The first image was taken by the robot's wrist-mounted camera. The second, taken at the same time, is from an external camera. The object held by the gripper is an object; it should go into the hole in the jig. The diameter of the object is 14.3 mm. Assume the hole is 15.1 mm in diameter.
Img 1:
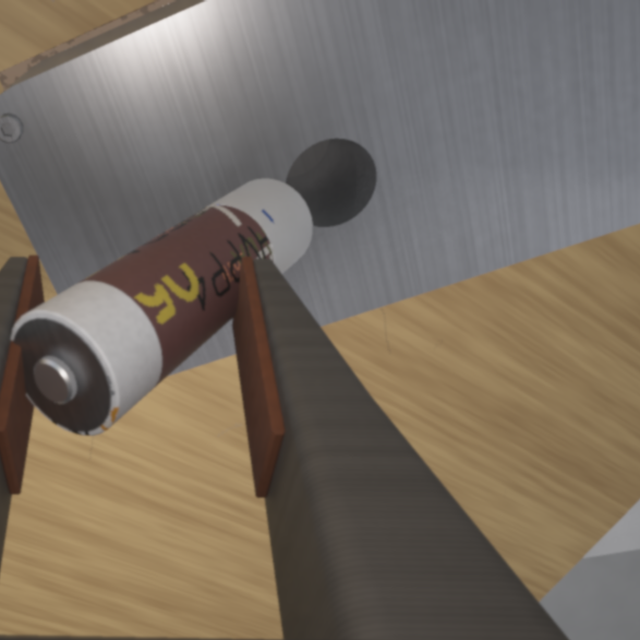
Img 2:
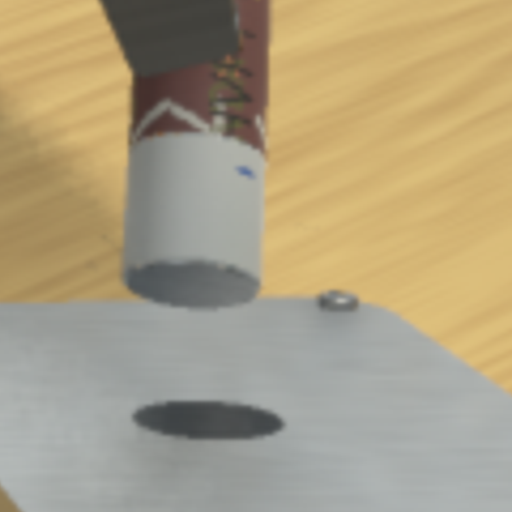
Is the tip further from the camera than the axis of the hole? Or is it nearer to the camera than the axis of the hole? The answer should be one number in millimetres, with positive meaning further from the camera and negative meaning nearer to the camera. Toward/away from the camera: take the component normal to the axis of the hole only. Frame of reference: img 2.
12.1
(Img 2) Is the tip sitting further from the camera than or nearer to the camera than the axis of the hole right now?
further
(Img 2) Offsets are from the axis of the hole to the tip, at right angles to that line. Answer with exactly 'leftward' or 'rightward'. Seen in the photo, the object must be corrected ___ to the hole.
rightward
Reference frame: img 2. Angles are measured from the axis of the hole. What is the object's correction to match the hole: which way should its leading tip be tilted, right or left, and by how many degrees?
Right, 1.6 degrees
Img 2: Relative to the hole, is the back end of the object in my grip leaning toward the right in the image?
Yes
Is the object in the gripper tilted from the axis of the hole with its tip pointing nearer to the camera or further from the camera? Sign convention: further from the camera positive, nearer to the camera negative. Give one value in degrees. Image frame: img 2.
-34.0
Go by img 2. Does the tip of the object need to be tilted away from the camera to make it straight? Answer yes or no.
yes
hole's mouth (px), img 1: [330, 184]
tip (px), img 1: [268, 223]
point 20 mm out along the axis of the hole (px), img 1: [367, 225]
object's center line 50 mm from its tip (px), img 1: [59, 376]
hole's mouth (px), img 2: [207, 420]
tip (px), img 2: [190, 286]
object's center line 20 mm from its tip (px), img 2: [198, 109]
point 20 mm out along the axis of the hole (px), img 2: [210, 225]
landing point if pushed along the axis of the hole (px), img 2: [189, 388]
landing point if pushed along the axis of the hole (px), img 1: [257, 201]
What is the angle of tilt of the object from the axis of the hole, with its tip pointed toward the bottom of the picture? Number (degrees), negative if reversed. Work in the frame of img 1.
-1.6
